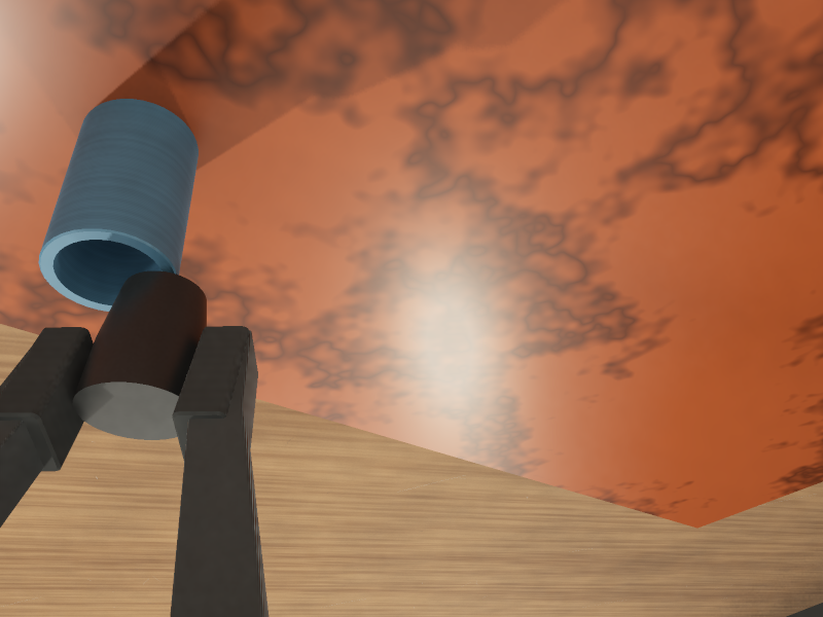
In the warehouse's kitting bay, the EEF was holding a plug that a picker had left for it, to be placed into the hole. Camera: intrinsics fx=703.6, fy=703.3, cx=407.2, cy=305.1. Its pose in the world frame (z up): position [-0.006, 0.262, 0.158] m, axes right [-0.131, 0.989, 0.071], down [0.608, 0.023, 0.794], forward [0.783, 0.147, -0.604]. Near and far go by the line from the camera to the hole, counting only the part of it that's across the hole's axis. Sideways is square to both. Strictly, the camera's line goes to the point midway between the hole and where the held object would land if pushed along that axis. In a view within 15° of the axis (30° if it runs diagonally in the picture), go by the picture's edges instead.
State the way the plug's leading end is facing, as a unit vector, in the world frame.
[-0.01, 0.06, -1.00]

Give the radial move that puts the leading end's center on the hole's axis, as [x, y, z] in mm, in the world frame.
[-4.0, -11.8, 0.0]

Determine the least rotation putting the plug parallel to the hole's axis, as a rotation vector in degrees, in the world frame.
[-3, -1, 0]

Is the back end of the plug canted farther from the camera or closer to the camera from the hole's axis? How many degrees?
Farther, 1°

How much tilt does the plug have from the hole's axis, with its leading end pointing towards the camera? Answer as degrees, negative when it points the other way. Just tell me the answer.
1

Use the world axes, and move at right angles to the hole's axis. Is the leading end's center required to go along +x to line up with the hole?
No

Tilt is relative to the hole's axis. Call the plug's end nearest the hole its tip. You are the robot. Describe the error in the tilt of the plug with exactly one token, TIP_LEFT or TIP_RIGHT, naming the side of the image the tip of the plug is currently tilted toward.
TIP_RIGHT

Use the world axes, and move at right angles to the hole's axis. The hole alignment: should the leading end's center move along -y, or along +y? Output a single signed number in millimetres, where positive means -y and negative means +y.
11.8

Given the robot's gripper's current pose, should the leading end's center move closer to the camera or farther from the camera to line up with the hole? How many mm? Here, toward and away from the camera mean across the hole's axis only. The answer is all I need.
Closer, 0.6 mm

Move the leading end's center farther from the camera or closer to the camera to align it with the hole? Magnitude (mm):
Closer, 0.6 mm
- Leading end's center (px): (165, 296)
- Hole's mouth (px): (109, 274)
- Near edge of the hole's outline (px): (114, 241)
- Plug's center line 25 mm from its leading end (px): (141, 392)
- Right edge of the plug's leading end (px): (206, 306)
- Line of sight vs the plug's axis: 54°
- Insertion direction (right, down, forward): [-0.07, -0.79, 0.60]
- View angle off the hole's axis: 52°
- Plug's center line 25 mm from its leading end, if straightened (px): (148, 391)
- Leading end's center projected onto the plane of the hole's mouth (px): (166, 287)
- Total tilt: 3°
